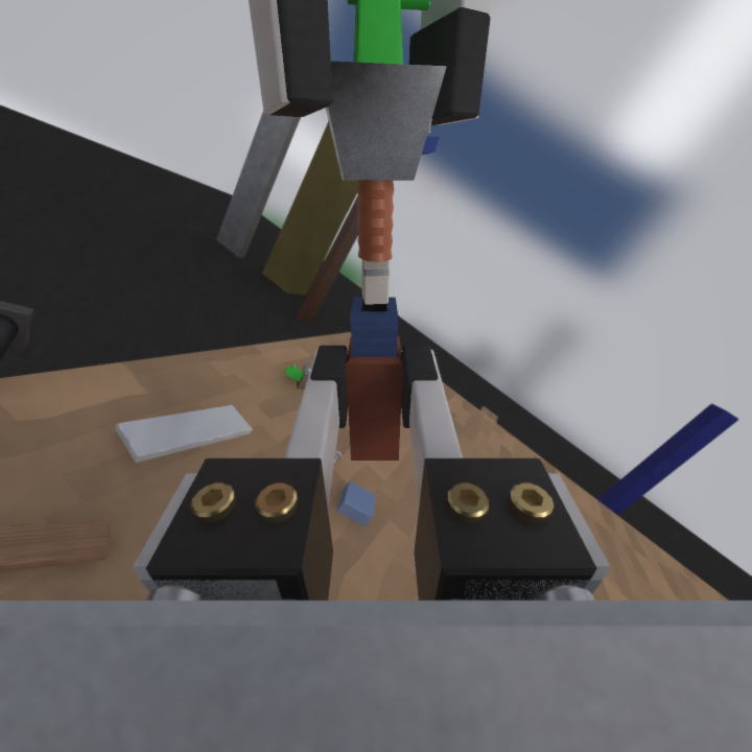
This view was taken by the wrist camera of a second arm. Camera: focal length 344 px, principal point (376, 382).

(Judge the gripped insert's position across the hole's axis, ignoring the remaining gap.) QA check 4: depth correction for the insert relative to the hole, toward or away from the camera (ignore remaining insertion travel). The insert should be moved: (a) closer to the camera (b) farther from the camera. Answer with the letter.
b

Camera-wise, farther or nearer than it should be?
Nearer
